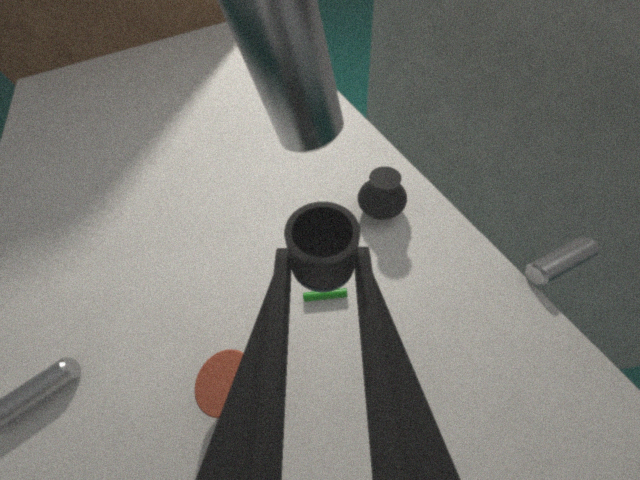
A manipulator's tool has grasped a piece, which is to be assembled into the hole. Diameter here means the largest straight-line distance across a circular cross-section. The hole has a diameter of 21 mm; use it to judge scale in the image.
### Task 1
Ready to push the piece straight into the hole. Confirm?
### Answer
No. Tilt the piece's rear end 14° right and 4° to the near side, pivoting on its tip. Shift the piece 2 mm right and 21 mm to the near side. Then guide it straight in.
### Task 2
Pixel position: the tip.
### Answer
(312, 136)
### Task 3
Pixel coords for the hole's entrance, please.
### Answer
(322, 230)
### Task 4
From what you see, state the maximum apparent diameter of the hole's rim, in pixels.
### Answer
62 px
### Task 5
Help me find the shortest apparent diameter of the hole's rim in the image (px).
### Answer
50 px
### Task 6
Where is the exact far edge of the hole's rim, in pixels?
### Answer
(321, 206)
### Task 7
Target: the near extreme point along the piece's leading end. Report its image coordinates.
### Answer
(312, 152)
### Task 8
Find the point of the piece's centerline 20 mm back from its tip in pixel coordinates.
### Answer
(291, 69)
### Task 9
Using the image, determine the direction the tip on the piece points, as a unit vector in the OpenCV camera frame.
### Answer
[0.26, 0.58, 0.77]
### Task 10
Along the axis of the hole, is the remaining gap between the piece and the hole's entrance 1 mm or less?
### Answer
No
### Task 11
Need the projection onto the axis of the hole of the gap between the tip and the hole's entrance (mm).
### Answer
22 mm
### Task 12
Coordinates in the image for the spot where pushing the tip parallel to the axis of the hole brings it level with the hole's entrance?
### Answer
(315, 184)
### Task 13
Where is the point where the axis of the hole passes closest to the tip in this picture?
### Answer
(321, 185)
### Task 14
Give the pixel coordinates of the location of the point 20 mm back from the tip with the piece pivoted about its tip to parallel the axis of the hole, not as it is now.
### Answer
(309, 69)
